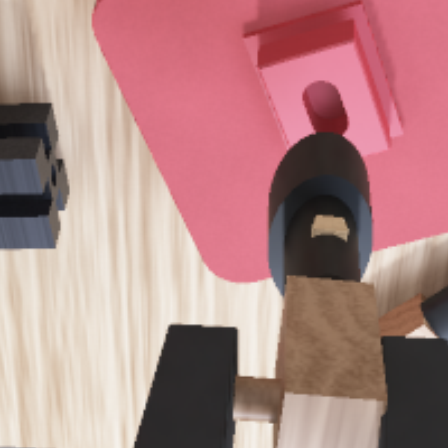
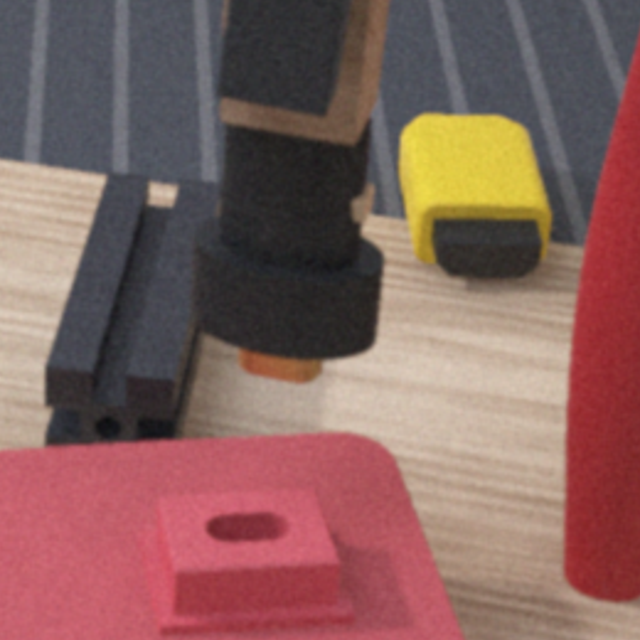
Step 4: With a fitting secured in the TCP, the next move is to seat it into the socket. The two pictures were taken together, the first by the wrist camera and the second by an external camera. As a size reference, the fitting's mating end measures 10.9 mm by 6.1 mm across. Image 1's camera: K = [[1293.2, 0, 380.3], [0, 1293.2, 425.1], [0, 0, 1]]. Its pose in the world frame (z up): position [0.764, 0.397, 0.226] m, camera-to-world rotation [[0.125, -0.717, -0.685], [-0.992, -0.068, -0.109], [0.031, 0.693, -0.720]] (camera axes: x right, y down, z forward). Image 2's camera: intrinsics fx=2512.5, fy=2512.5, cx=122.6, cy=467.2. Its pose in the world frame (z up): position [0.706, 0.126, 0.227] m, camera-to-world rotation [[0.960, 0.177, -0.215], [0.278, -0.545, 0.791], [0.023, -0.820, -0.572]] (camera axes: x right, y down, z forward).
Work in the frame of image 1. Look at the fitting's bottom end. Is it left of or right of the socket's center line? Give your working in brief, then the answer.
Tip at (317, 178), socket at (325, 110)
Gap along the axis ≈ 24.5 mm
Pushed straight in, it lands at (318, 96)
Its miss has a component of 7.4 px left
Scale that way ≈ 6.01 px/mm
Offset = 7.4 / 6.01 = 1.2 mm
So: Left

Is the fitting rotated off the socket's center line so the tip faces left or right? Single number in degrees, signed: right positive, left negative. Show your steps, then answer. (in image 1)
Tip at (317, 178)
50 mm back along its center line: (325, 398)
If it were straight, that would be at (316, 401)
The difference has a component of 8.9 px right
At about 8.05 px/mm, that's 8.9 / 8.05 = 1.1 mm
Its back end leans asin(1.1 / 50) = 1° that way, so its tip points left
So: -1

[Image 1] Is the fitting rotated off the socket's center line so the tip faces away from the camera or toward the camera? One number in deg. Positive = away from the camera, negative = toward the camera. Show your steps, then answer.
If it were straight, the fitting would be seen about 33° from end-on
It's seen about 33° from end-on
Its back end leans 33 - 33 = 0°
So: 0

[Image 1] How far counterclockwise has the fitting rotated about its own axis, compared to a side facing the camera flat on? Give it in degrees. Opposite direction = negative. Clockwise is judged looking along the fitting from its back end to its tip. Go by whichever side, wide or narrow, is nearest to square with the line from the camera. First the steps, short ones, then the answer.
Across its tip, its midline runs from (299, 176) to (336, 180)
Square to the camera, that would run from (299, 178) to (336, 177)
So it's rolled about 9° clockwise
So: -9

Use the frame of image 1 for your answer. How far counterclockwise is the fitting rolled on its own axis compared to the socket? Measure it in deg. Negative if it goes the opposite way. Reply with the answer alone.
-25

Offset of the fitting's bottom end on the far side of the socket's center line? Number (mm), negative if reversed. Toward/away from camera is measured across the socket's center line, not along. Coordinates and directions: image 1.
-2.6
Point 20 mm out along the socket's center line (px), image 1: (325, 176)
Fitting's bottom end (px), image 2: (279, 367)
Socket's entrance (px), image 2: (247, 527)
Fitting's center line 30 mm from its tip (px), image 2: (295, 156)
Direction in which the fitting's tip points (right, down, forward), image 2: [-0.03, 0.81, 0.59]
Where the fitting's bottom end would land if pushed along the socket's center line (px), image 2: (268, 524)

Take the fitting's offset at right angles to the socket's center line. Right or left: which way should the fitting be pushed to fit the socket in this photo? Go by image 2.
It should be pushed to the left.
